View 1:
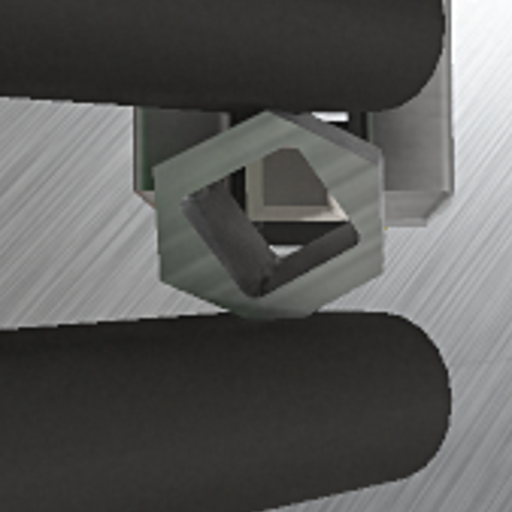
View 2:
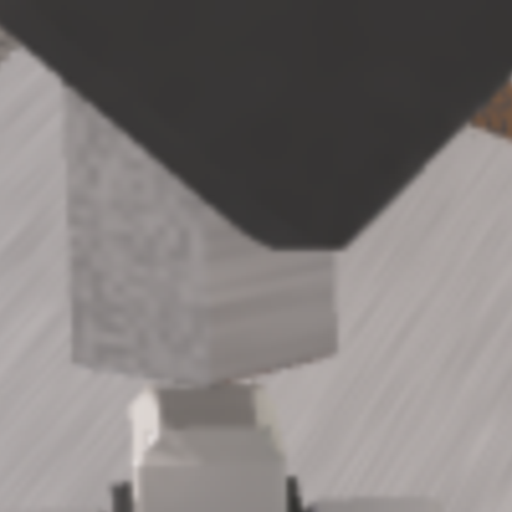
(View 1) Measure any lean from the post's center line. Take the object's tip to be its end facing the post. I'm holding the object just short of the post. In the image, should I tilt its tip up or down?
Down
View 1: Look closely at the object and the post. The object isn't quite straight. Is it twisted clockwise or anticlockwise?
anticlockwise
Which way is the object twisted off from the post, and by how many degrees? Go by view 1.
Counterclockwise, 31°
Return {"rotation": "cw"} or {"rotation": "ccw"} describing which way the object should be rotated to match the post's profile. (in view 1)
{"rotation": "cw"}
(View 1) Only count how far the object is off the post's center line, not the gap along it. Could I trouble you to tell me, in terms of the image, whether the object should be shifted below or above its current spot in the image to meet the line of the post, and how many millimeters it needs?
Above, 1.3 mm
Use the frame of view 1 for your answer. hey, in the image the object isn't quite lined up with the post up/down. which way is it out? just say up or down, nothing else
down
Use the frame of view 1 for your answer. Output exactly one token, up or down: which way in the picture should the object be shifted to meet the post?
up
